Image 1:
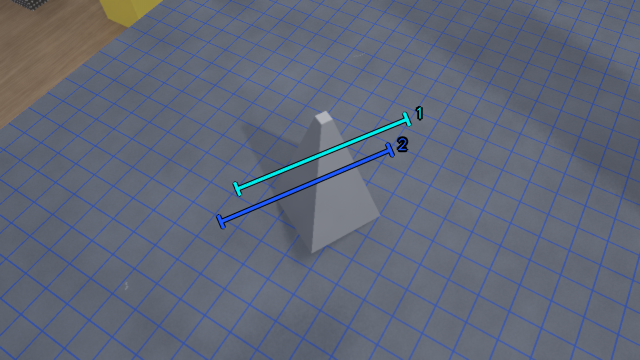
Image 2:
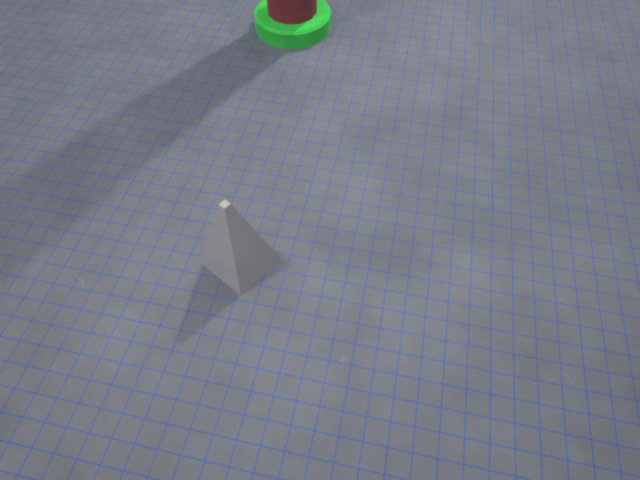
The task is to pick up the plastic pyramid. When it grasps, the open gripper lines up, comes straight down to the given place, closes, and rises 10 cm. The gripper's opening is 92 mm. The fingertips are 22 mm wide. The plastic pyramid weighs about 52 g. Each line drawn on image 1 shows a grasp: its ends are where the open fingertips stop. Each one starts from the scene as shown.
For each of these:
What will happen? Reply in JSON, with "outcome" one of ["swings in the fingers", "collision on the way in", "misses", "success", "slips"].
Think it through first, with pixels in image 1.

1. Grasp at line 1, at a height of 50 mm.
Open fingertips: (237, 189) and (406, 119)
Way in: clear.
The fingers overlap it by 25 mm from their tips.
Width at the pads: 19 mm
Once gripped, the pads press on it about 15° from head-on.
Weight: about 52 g
Center of mass: (325, 183), 0 mm horizontally from the middle of where it's gripped
The pads can hold that.
Answer: {"outcome": "success"}

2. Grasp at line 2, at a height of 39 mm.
Open fingertips: (220, 221) and (390, 149)
Way in: clear.
The fingers overlap it by 36 mm from their tips.
Width at the pads: 23 mm
Once gripped, the pads press on it about 15° from head-on.
Weight: about 52 g
Center of mass: (325, 183), 5 mm horizontally from the middle of where it's gripped
The pads can hold that.
Answer: {"outcome": "success"}
